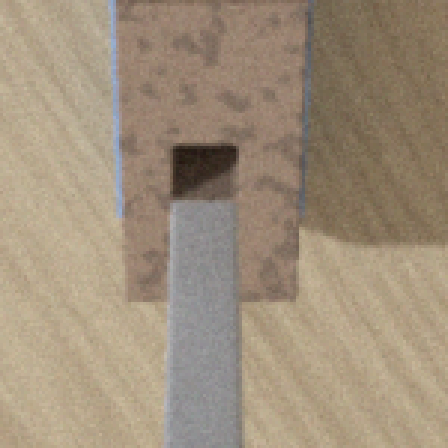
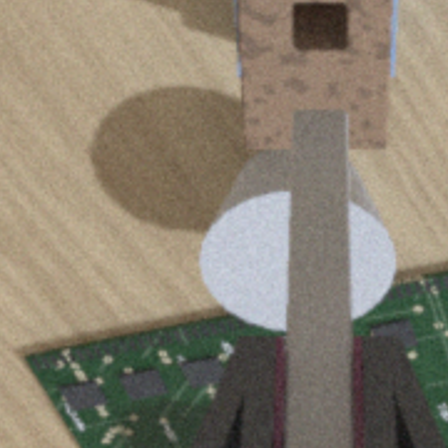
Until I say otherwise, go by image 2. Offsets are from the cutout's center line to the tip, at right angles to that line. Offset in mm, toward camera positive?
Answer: -5 mm
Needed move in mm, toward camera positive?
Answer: 5 mm
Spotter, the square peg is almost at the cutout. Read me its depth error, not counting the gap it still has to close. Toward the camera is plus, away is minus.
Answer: -5 mm
